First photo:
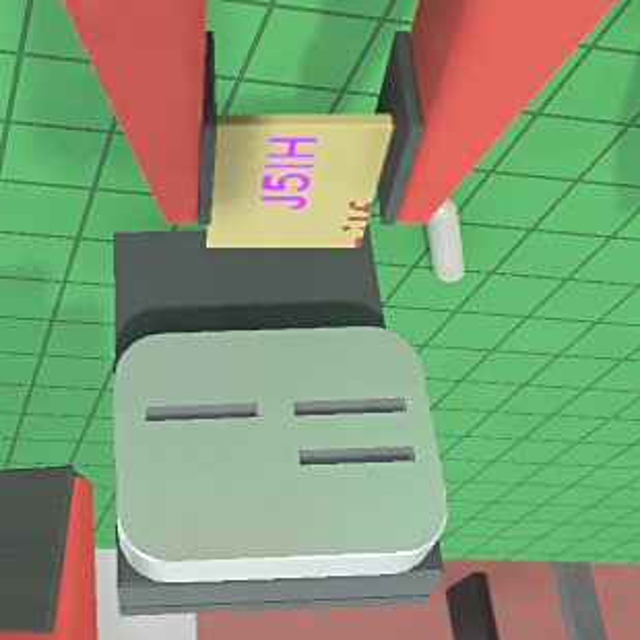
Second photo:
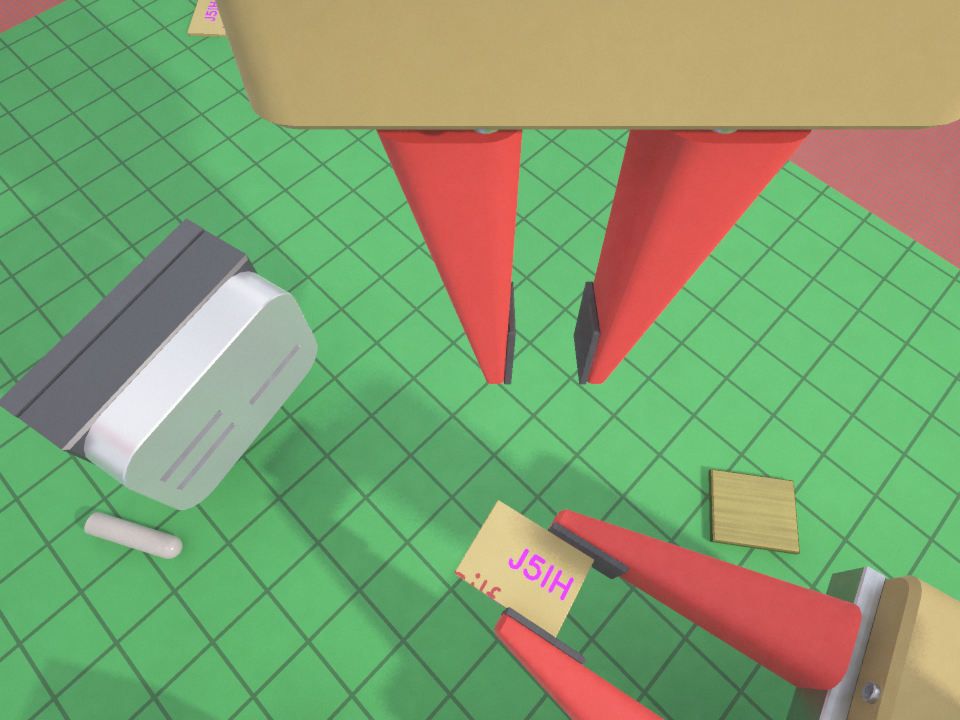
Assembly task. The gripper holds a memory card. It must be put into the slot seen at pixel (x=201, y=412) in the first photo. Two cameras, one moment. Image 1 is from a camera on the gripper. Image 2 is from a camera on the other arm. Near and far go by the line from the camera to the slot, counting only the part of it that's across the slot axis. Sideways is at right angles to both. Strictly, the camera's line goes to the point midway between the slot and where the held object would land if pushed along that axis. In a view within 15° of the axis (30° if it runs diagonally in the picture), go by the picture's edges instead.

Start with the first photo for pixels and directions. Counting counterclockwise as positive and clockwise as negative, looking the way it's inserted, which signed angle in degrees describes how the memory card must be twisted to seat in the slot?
2°
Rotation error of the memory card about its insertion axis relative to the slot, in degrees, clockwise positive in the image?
+2
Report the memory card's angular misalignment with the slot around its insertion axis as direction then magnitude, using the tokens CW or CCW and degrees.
CW 2
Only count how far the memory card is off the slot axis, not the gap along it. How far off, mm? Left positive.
-11.2 mm
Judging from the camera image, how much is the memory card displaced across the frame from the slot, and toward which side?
11.2 mm toward the right
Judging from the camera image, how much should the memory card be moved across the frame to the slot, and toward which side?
11.2 mm toward the left
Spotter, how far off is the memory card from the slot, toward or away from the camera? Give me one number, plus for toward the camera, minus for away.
+5.6 mm
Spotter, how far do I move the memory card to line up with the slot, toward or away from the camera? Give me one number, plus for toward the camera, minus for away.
-5.6 mm
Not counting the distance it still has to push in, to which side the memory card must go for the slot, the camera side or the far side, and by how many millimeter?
To the far side, 5.6 mm.
